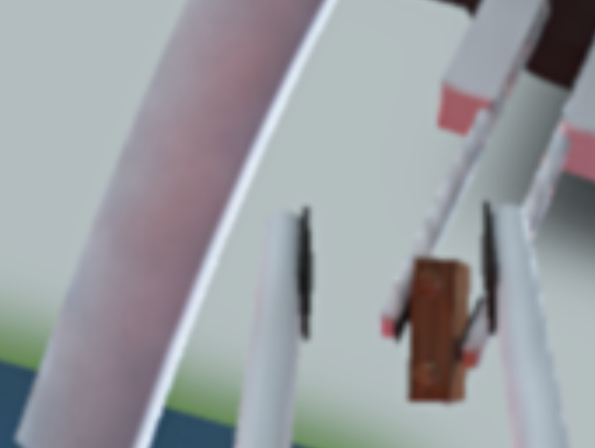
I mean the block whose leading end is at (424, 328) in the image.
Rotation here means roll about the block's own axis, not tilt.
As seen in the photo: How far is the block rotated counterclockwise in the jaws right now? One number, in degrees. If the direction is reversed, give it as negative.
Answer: 18
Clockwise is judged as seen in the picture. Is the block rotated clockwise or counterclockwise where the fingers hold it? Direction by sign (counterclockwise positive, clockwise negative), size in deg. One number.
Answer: 18
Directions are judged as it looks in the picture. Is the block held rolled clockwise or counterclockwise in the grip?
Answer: Counterclockwise
